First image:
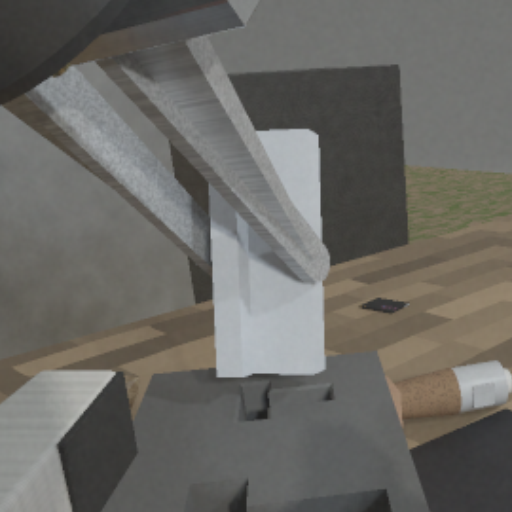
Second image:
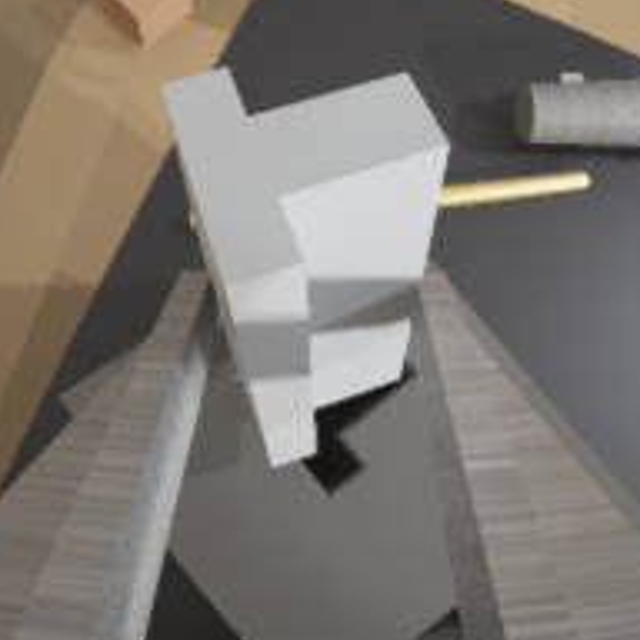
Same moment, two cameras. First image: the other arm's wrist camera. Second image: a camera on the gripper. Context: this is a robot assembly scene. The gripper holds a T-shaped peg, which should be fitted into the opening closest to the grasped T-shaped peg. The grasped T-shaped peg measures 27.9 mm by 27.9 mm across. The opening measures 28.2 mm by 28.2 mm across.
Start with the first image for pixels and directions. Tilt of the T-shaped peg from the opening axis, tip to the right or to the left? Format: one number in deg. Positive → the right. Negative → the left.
-5
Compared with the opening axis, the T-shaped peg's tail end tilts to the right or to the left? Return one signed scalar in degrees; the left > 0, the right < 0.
-5
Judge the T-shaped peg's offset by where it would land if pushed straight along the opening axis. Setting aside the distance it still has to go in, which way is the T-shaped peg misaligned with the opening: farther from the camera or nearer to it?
Farther
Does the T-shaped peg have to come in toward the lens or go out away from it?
in
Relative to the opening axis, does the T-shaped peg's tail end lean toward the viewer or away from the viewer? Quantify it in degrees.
14° away
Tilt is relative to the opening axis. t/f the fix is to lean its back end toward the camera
true
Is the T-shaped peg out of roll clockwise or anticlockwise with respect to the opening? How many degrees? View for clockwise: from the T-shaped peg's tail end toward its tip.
19° clockwise
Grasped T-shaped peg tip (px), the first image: (277, 371)
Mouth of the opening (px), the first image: (285, 396)
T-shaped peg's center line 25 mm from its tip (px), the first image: (274, 292)
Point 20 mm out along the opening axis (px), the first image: (278, 336)
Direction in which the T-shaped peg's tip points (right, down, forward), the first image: [0.01, 0.99, 0.11]
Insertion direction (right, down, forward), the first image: [0.05, 0.93, 0.37]
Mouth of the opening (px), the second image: (339, 394)
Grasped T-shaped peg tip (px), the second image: (318, 376)
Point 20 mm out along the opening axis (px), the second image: (352, 385)
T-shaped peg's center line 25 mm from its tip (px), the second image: (317, 323)
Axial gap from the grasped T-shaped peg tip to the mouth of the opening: 6.6 mm
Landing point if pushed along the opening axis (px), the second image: (315, 380)
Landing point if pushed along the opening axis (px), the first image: (279, 390)
